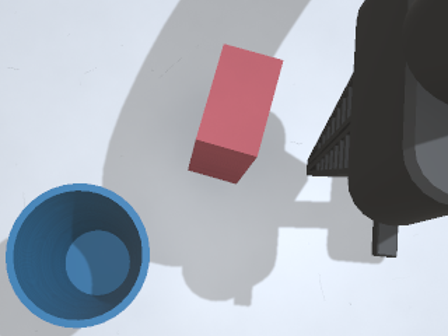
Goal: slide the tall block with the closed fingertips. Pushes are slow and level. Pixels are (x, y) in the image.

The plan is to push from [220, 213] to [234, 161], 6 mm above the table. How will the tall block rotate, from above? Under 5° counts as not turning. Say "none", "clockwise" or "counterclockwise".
counterclockwise
